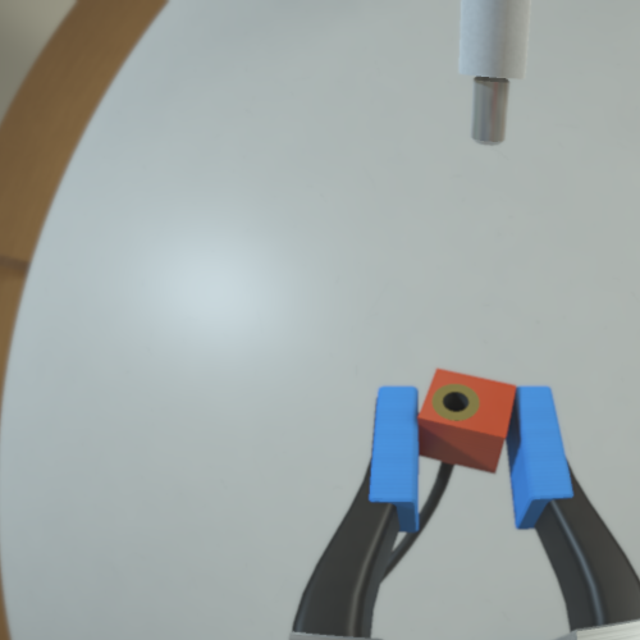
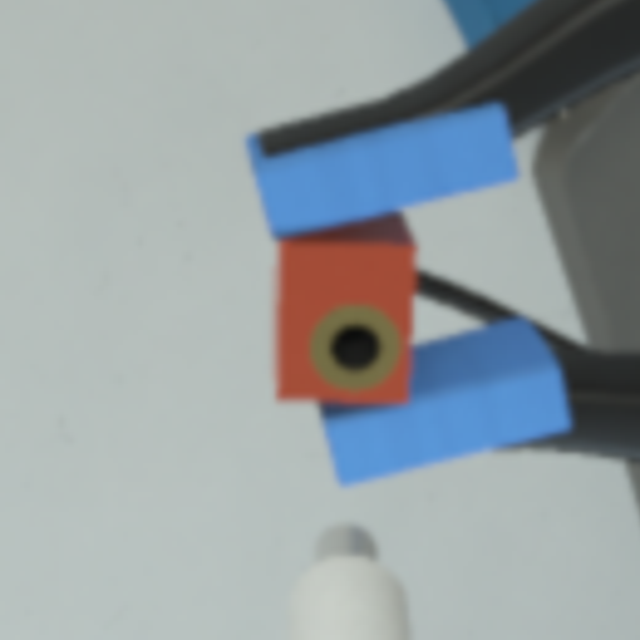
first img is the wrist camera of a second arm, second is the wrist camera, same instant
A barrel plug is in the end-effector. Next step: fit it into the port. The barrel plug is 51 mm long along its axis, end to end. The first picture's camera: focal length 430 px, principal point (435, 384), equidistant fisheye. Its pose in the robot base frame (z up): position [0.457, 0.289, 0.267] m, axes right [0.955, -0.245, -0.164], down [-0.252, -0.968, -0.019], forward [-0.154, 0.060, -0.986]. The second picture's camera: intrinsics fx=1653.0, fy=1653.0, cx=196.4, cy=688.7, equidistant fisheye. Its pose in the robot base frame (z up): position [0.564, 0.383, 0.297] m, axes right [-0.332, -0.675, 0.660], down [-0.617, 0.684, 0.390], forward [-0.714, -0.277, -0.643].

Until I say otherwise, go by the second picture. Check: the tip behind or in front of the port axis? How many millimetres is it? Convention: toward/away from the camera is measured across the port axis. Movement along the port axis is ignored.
In front, 2.0 mm
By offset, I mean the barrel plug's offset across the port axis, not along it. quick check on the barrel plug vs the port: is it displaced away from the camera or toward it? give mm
toward the camera, 2.0 mm
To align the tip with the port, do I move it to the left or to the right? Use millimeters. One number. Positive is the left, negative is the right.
-5.1
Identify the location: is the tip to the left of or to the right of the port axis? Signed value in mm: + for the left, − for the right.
5.1
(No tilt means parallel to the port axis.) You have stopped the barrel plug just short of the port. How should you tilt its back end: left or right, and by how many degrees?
Right, 2.9°
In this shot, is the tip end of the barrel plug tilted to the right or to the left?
It's tilted to the right.
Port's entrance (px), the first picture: (455, 401)
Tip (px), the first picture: (487, 142)
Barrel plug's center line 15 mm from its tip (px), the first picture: (493, 49)
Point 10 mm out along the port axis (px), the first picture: (458, 371)
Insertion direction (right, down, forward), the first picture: [-0.02, 0.66, 0.75]
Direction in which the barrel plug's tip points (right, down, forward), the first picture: [-0.02, 0.70, 0.71]
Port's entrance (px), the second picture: (355, 347)
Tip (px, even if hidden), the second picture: (345, 547)
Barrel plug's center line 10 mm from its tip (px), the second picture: (347, 602)
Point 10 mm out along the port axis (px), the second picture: (362, 376)
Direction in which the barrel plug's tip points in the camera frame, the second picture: [0.06, -0.52, 0.85]
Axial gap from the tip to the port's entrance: 56.5 mm
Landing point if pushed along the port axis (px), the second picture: (309, 341)
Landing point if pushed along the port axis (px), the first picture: (464, 385)
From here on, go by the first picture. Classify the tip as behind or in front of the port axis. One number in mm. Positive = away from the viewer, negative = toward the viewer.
5.3
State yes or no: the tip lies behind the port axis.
Yes
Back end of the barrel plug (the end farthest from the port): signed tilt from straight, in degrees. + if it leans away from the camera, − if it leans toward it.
2.9°
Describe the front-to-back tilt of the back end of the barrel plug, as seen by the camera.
Leaning away from the camera
